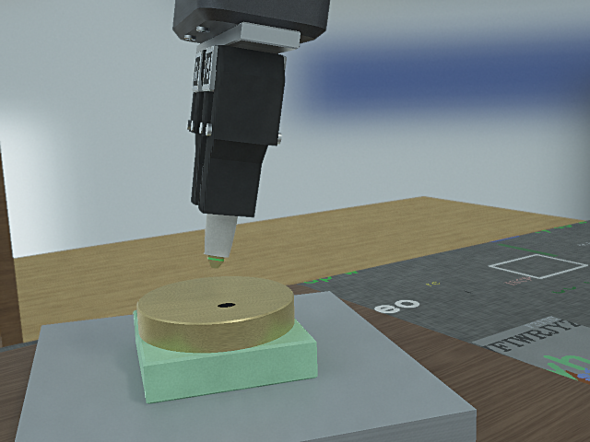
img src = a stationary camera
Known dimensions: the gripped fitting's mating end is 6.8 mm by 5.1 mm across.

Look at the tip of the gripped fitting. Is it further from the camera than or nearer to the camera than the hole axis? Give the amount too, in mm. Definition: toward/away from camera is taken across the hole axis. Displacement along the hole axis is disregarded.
1.6 mm further
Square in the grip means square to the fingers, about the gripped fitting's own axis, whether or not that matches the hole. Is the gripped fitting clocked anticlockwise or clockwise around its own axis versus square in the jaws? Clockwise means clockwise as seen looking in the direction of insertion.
clockwise
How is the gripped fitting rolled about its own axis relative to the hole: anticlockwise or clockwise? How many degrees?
Unclear from this view: somewhere between 41° clockwise and 11° clockwise. I'd look again from closer, or from another side.
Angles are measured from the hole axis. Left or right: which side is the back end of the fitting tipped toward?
Right
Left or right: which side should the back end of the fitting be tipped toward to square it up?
Left
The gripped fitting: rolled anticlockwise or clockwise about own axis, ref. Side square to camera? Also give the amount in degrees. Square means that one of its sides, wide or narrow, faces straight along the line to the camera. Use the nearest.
Hard to tell from this view: probably between 23° clockwise and 6° anticlockwise. A closer look or another angle would help.
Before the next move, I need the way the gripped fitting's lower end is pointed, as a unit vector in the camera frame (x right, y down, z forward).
[-0.14, 0.99, 0.00]
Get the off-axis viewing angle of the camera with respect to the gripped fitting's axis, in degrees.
85
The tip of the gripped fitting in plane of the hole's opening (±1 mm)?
no
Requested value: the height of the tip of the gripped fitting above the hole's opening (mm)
16.2
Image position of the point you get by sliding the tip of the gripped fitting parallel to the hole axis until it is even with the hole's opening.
(216, 304)
